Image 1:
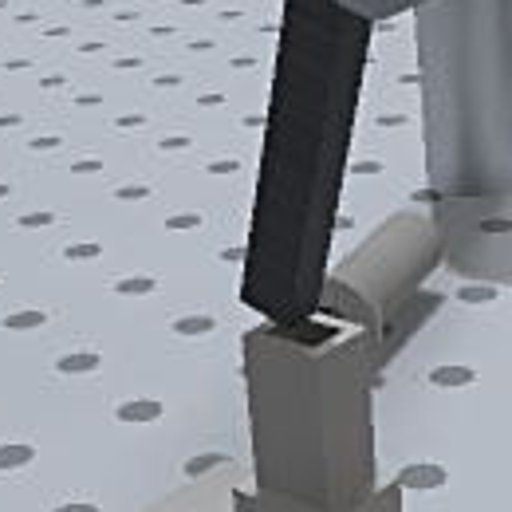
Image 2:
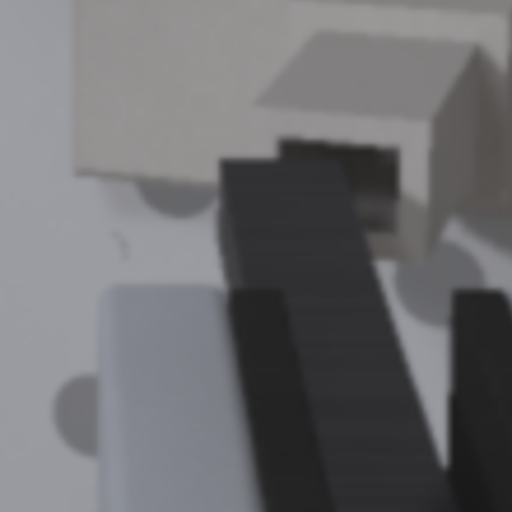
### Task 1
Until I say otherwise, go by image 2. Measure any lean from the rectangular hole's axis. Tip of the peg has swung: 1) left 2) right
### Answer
1
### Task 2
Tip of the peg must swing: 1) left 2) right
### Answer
2
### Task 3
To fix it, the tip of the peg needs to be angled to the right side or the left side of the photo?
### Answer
It needs to be angled to the right side.
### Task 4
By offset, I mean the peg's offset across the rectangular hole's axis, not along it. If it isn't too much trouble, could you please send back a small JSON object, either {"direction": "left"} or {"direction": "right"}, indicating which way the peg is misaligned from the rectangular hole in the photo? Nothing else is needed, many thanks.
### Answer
{"direction": "left"}
